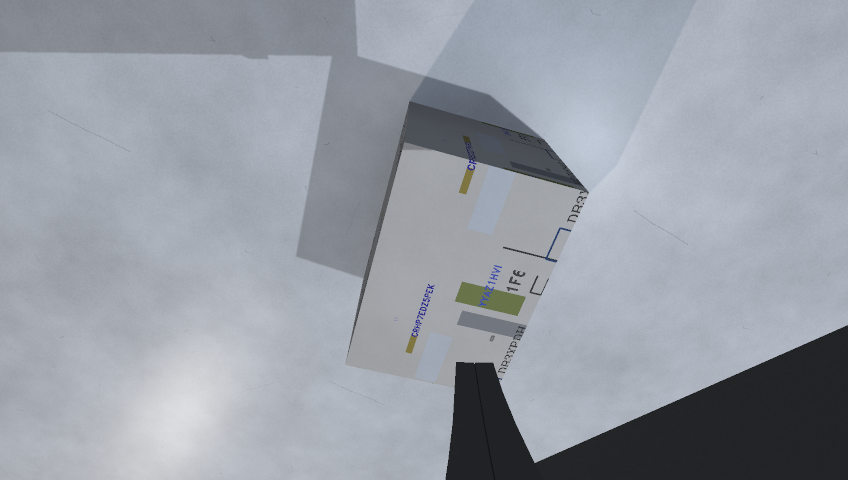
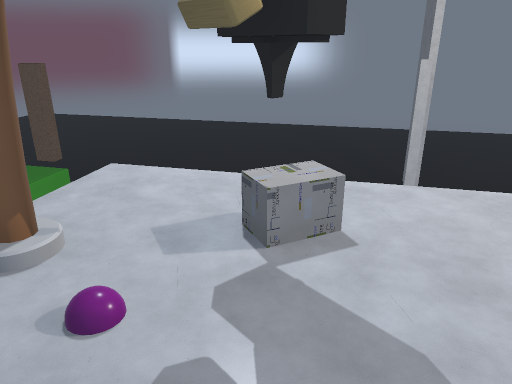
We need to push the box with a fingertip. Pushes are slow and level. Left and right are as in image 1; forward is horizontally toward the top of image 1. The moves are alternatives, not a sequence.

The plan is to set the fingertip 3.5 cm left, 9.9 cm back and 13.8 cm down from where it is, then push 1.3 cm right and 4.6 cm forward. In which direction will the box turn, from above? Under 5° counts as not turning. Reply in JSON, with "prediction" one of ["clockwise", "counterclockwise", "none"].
{"prediction": "clockwise"}

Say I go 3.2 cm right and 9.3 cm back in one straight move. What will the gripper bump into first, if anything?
Nothing

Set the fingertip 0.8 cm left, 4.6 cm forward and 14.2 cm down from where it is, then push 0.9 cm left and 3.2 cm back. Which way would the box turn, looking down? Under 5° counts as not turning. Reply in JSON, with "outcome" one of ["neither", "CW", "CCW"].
{"outcome": "CCW"}

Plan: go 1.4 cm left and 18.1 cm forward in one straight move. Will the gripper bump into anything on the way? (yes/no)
no

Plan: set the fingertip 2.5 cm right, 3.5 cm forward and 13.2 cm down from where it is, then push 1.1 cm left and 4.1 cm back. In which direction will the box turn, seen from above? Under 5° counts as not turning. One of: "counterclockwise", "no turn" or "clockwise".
no turn
